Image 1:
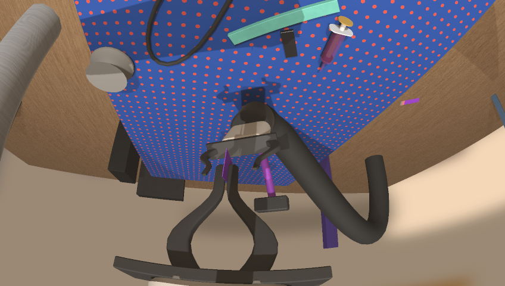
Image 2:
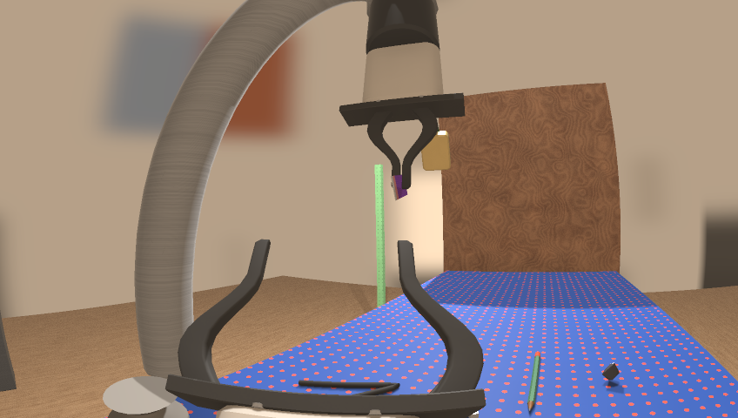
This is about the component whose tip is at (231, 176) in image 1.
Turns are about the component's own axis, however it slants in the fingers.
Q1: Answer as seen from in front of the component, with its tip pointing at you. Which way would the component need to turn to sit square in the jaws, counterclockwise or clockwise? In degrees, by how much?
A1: 7 degrees clockwise
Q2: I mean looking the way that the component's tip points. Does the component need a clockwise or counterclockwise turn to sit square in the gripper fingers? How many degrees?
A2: 7 degrees counterclockwise
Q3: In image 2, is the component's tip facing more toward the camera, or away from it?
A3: toward
